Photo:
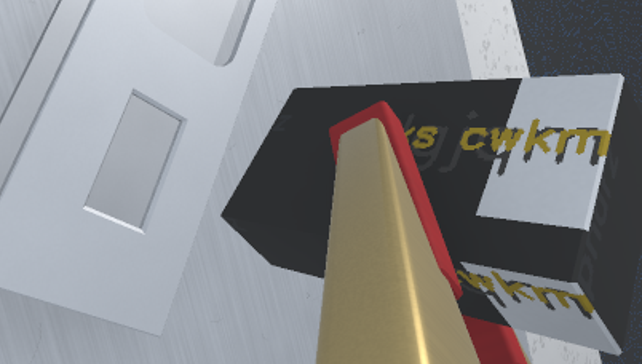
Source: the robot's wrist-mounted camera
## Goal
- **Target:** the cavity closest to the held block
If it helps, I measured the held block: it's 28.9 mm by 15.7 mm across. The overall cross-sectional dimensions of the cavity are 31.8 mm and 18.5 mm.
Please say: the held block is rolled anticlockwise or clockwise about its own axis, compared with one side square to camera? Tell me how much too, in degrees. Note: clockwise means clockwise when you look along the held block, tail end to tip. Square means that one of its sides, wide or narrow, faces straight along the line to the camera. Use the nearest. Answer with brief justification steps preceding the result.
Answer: Across its tip, its midline runs from [244, 240] to [313, 114]
Square to the camera, that would run from [274, 253] to [287, 97]
So it's rolled about 32° clockwise
=> clockwise, 32°

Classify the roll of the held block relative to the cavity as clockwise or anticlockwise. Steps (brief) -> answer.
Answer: Across its tip, its midline runs from [244, 240] to [313, 114]
Matched to the cavity, that would run from [258, 249] to [302, 104]
So it's rolled about 15° clockwise
=> clockwise

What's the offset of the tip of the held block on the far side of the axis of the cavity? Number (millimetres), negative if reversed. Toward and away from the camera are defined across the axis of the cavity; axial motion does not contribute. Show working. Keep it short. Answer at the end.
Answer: Tip at [281, 173], cavity at [139, 161]
Gap along the axis ≈ 60.8 mm
Pushed straight in, it lands at [116, 157]
Its miss has a component of 23.2 px nearer to the camera
Scale that way ≈ 3.25 px/mm
Offset = 23.2 / 3.25 = 7.1 mm
=> -7.1

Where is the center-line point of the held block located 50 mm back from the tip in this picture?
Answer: [561, 201]

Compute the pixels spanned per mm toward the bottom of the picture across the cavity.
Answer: 3.8

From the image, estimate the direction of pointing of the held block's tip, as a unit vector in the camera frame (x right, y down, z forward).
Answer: [-0.65, 0.08, 0.76]
